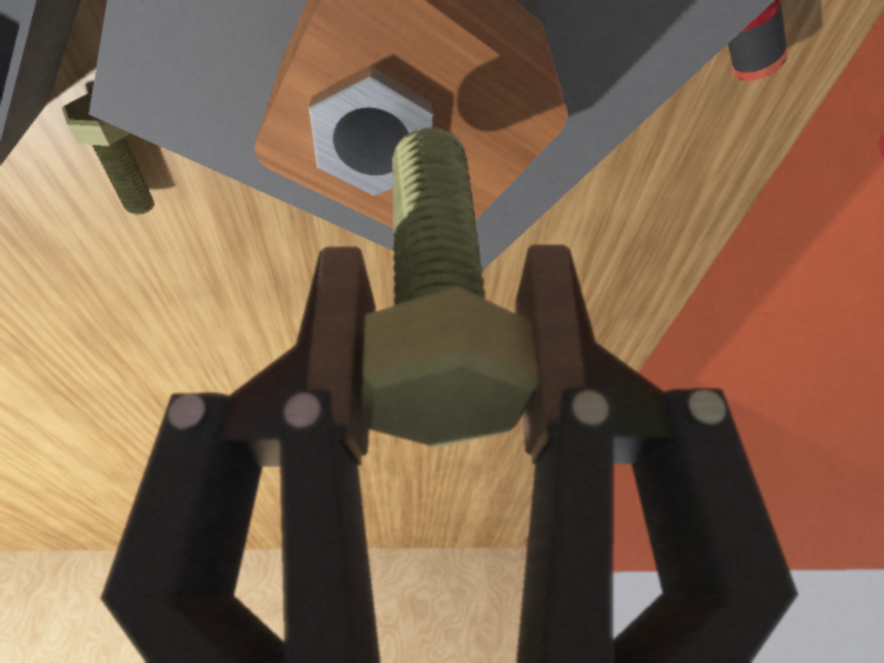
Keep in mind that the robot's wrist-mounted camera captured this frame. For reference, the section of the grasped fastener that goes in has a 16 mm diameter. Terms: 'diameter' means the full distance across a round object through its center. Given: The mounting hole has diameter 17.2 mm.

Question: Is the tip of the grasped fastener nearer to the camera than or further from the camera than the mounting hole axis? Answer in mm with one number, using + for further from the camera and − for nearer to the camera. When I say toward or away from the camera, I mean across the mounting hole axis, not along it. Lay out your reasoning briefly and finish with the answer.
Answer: Tip at [429, 158], mounting hole at [372, 143]
Gap along the axis ≈ 6.8 mm
Pushed straight in, it lands at [429, 139]
Its miss has a component of 8.2 px nearer to the camera
Scale that way ≈ 3.97 px/mm
Offset = 8.2 / 3.97 = 2.1 mm
Final answer: -2.1
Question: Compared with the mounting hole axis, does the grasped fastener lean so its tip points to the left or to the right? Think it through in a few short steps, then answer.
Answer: Tip at [429, 158]
50 mm back along its center line: [444, 355]
If it were straight, that would be at [431, 355]
The difference has a component of 12.2 px to the right
At about 6.35 px/mm, that's 12.2 / 6.35 = 1.9 mm
Its back end leans asin(1.9 / 50) = 2° that way, so its tip points to the left
Final answer: left
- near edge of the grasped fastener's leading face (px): [432, 128]
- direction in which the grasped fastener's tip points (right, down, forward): [-0.06, -0.81, 0.59]
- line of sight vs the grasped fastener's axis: 36 degrees
